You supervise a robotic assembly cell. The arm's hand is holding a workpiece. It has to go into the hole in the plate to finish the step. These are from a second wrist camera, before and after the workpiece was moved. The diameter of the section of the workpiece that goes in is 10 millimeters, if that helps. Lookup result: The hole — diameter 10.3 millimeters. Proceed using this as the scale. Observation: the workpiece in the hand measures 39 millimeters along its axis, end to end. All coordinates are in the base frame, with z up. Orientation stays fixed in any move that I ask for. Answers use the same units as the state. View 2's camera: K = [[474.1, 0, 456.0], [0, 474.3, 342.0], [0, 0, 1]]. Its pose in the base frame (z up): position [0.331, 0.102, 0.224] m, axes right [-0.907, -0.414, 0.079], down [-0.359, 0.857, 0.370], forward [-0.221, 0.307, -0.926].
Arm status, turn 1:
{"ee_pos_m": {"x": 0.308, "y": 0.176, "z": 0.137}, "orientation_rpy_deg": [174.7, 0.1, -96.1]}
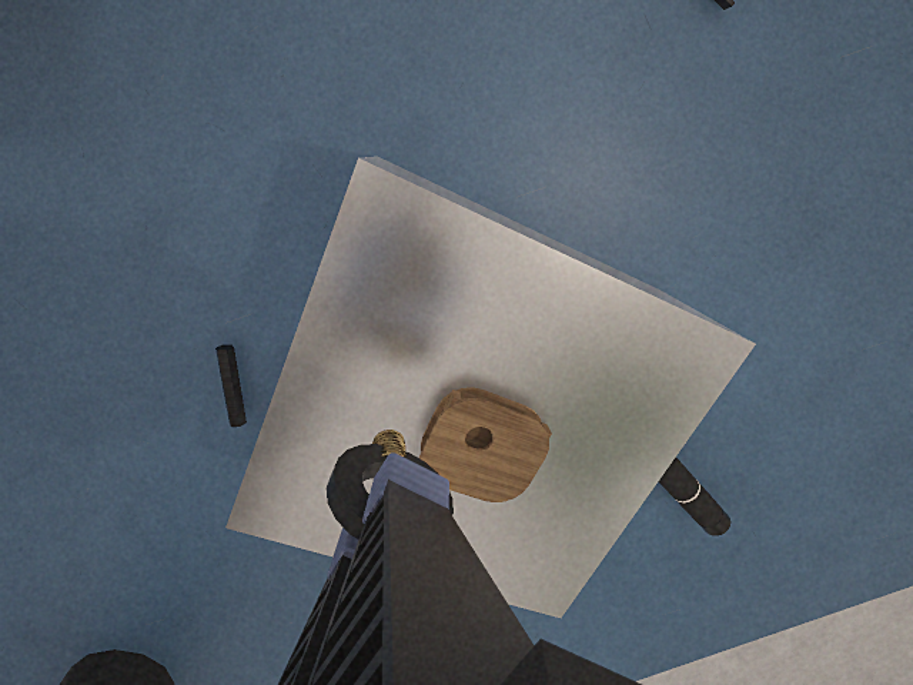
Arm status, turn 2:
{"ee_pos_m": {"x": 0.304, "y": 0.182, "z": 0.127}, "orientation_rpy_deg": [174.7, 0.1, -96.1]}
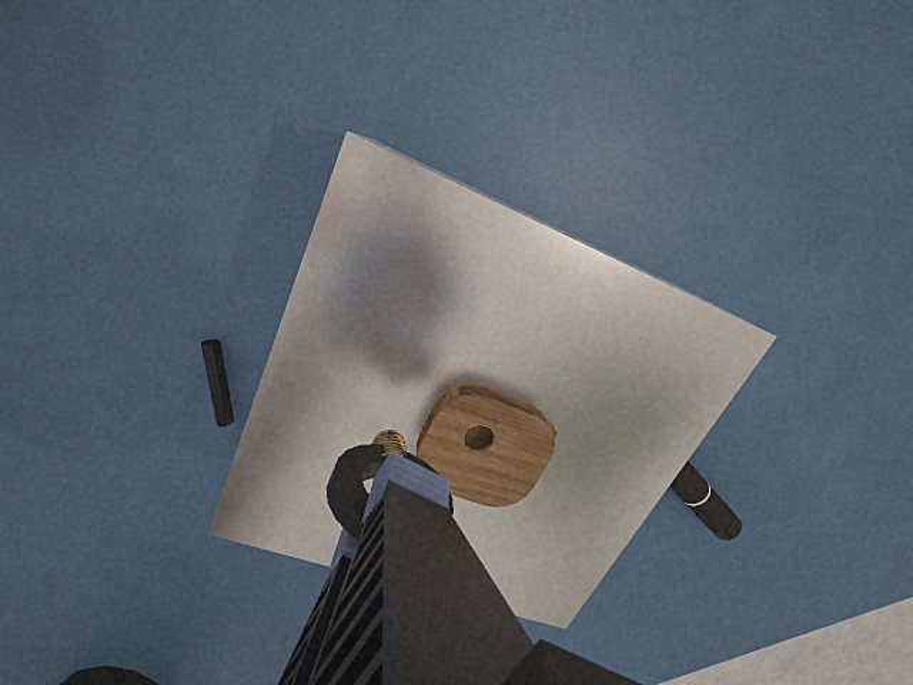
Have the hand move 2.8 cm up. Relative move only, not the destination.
{"x": 0.000, "y": 0.000, "z": 0.028}
